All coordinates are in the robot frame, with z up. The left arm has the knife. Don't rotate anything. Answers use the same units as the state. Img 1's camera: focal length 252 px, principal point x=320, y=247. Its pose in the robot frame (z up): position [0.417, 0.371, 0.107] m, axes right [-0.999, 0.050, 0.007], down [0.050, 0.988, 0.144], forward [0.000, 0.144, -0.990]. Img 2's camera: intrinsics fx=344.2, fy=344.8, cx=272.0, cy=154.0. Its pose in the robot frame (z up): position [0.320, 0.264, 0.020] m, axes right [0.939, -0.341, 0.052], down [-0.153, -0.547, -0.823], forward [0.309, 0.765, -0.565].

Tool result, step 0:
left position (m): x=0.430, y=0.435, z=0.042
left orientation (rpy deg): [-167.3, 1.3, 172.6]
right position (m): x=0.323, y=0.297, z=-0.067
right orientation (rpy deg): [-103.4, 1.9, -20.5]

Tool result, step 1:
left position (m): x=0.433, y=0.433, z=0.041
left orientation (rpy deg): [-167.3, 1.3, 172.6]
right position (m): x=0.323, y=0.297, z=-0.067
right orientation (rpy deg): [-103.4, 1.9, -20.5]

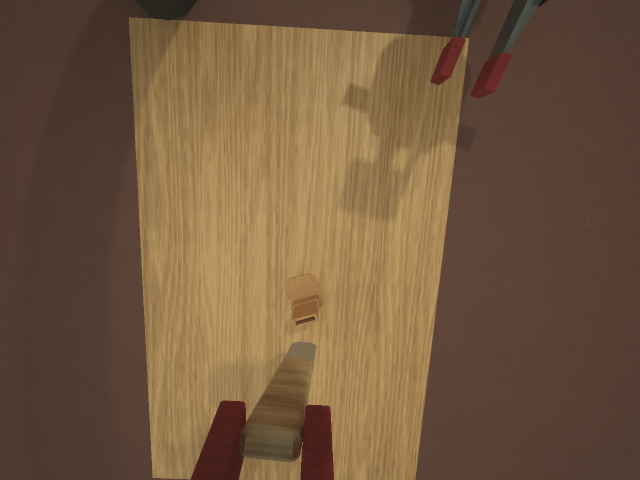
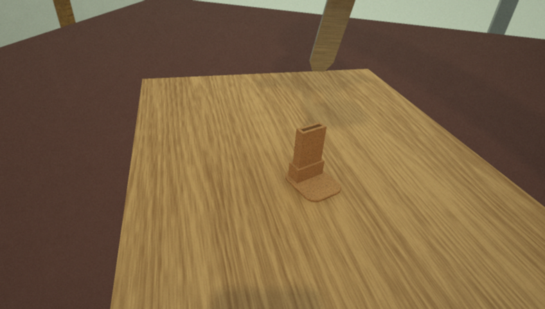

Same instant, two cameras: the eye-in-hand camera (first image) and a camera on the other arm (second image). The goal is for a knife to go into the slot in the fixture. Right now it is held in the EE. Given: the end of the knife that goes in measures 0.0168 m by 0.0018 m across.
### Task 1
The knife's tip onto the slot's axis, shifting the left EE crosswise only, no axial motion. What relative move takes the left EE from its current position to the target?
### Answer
x=0.003, y=0.005, z=0.000
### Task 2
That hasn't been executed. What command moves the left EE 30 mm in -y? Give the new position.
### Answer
x=0.433, y=0.403, z=0.041
